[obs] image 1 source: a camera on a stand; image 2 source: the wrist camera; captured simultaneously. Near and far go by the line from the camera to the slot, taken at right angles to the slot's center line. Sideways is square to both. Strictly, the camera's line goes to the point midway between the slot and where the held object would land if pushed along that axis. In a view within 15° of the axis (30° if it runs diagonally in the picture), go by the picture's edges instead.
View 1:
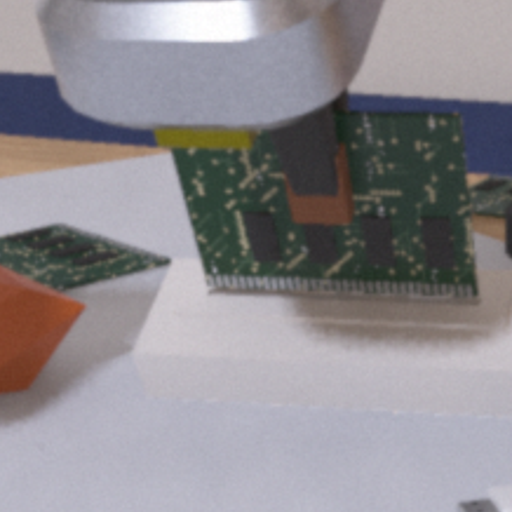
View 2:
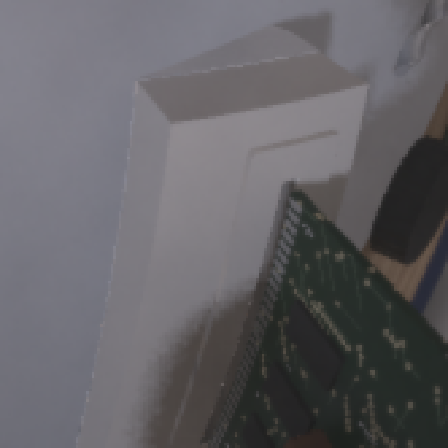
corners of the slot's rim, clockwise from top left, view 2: (282, 186), (295, 183), (211, 440), (200, 443)
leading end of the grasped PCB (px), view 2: (250, 343)
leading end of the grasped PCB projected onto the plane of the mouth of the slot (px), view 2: (246, 336)
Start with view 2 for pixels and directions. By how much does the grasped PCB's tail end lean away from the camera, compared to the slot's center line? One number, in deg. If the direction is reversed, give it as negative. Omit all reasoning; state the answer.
0
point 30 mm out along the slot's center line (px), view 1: (324, 199)
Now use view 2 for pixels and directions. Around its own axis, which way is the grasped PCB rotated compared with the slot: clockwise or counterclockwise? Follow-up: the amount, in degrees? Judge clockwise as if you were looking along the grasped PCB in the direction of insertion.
0°
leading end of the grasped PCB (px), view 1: (341, 290)
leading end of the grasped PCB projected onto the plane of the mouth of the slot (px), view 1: (342, 296)
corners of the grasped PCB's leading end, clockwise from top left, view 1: (214, 283), (473, 293), (472, 297), (212, 287)
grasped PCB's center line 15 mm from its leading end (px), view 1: (332, 243)
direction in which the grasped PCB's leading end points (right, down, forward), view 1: [0.10, 0.72, 0.68]
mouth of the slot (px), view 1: (342, 296)
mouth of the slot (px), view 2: (246, 336)
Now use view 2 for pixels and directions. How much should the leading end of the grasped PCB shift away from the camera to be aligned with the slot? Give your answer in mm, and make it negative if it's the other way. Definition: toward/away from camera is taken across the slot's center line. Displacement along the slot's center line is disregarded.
0.0
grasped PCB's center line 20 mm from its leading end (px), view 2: (297, 420)
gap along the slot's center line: 1.9 mm
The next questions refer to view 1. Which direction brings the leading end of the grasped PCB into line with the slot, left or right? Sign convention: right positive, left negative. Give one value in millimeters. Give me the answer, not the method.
0.0
